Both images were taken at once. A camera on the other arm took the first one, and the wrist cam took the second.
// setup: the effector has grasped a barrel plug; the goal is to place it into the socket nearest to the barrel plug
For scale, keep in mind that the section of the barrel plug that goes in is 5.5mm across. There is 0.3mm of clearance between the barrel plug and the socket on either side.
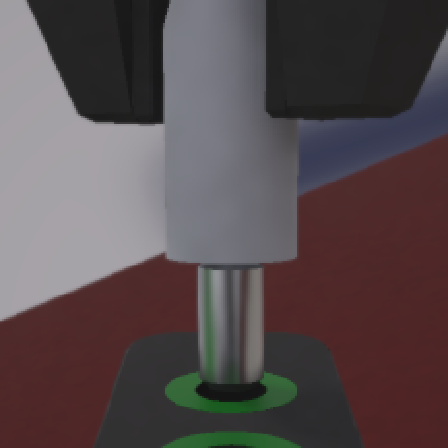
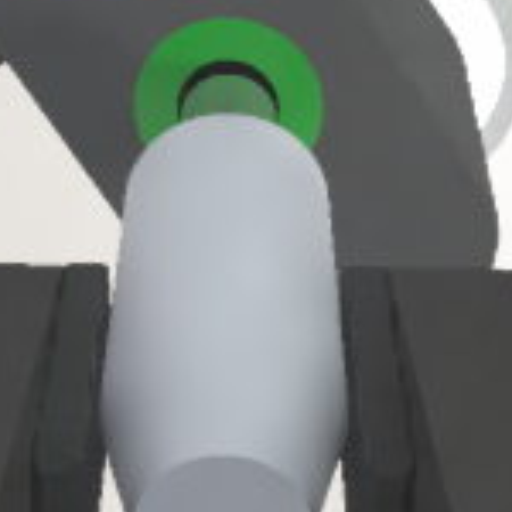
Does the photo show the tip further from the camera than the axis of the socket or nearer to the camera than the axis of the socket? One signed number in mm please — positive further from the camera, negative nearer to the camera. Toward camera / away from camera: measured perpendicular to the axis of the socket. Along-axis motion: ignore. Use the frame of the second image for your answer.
+0.1
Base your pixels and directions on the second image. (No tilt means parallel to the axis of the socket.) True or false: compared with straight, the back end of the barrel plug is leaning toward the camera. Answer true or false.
false
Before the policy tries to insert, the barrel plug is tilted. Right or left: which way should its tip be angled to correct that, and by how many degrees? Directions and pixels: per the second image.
Right, 3.9 degrees
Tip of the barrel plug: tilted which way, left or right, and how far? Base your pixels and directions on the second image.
3.9° to the left
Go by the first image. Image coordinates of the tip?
[231, 386]
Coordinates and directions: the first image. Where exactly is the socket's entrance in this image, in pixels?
[230, 390]
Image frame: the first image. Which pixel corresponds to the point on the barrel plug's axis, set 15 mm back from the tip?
[231, 207]
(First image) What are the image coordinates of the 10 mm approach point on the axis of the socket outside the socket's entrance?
[231, 274]
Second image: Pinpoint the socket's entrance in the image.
[228, 107]
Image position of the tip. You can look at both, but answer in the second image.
[228, 111]
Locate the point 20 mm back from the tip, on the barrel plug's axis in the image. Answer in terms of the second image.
[225, 300]
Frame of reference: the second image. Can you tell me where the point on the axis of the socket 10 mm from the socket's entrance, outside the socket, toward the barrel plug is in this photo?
[216, 177]
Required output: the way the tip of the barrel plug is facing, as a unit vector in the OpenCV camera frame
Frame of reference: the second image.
[-0.01, -0.31, 0.95]
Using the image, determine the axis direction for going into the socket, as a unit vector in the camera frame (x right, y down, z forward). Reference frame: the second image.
[0.05, -0.23, 0.97]
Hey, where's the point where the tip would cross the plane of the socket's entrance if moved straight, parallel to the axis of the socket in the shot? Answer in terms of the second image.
[228, 109]
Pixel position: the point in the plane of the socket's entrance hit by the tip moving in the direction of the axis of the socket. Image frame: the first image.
[231, 389]
